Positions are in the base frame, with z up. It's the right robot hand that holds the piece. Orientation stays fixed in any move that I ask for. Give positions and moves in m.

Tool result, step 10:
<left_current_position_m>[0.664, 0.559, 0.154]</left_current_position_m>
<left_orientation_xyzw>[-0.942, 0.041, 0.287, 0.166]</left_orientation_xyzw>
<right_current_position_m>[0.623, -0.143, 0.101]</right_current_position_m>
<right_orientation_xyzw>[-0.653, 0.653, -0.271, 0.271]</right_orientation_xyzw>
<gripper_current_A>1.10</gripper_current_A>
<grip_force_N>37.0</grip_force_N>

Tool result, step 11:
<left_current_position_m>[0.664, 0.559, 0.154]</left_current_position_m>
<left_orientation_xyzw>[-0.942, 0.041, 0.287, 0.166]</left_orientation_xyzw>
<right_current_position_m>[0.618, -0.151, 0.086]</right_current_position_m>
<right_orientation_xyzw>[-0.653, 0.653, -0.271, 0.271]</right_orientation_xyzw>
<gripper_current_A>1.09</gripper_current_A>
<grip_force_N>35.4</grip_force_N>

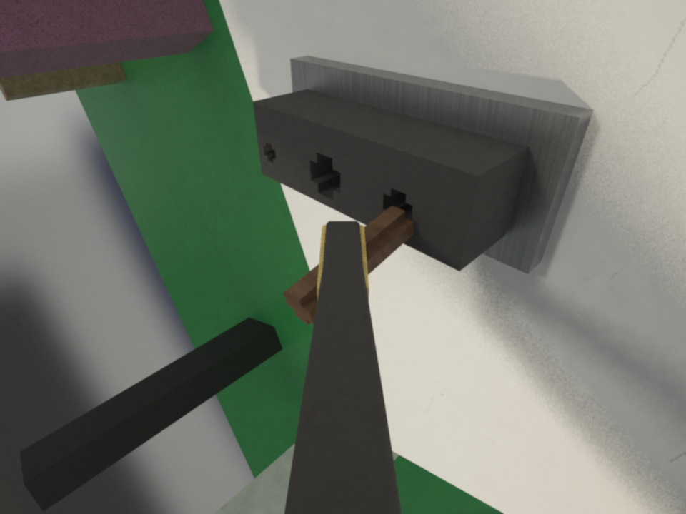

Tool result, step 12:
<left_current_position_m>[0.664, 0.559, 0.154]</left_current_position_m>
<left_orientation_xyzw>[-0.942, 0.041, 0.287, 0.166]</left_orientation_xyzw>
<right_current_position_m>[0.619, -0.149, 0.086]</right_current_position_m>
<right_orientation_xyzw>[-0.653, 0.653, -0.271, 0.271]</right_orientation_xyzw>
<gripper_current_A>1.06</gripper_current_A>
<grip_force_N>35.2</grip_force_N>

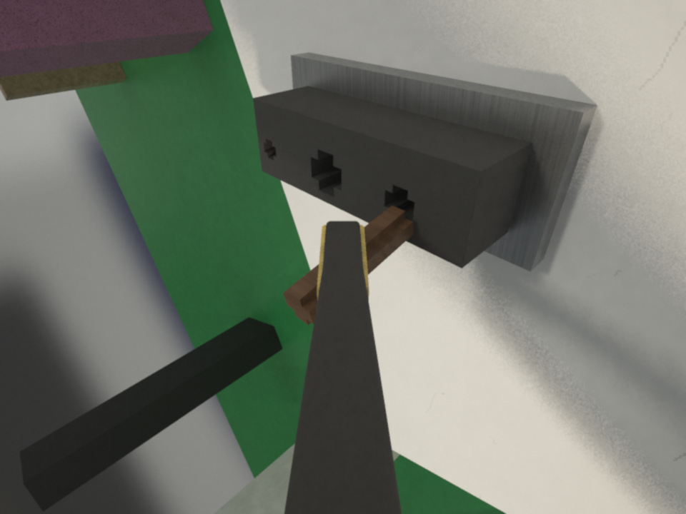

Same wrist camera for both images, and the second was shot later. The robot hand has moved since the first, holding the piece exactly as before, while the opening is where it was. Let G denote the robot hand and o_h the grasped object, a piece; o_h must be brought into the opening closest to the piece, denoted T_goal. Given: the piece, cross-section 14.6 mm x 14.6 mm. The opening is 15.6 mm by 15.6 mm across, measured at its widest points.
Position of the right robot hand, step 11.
[0.618, -0.151, 0.086]

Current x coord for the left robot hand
0.664 m

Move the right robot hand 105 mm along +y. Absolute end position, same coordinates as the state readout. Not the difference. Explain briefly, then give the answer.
Now at [0.619, -0.149, 0.086]
Move by [0.000, 0.105, 0.000]
x: 0.619 + 0.000 = 0.619
y: -0.149 + 0.105 = -0.044
z: 0.086 + 0.000 = 0.086
=> [0.619, -0.044, 0.086]
